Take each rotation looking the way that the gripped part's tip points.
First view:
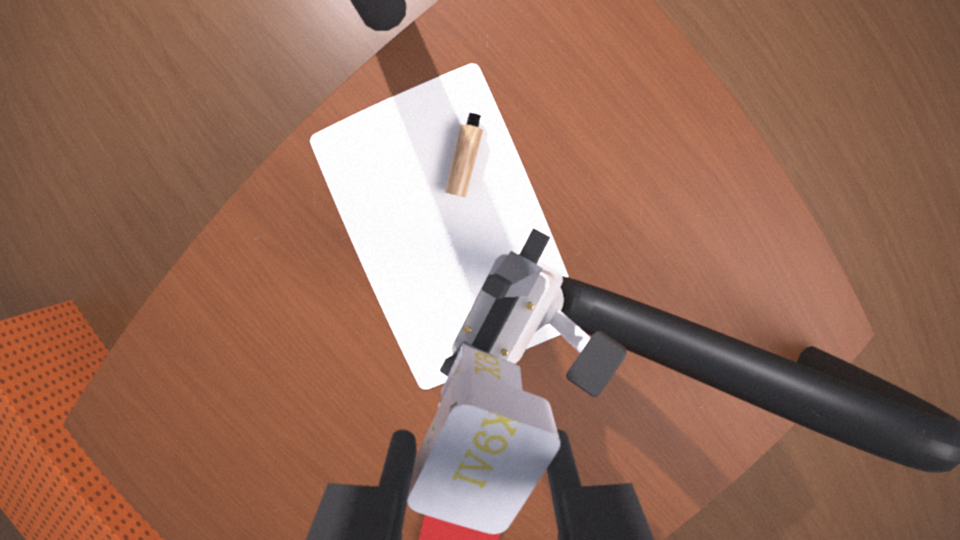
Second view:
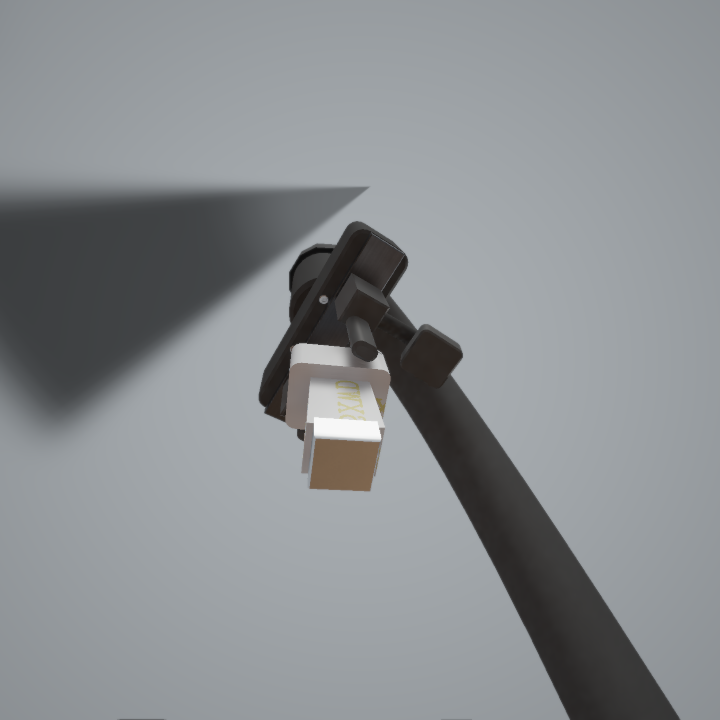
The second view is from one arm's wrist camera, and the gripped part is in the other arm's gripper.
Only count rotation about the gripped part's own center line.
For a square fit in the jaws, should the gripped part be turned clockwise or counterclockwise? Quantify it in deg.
Counterclockwise, 23°
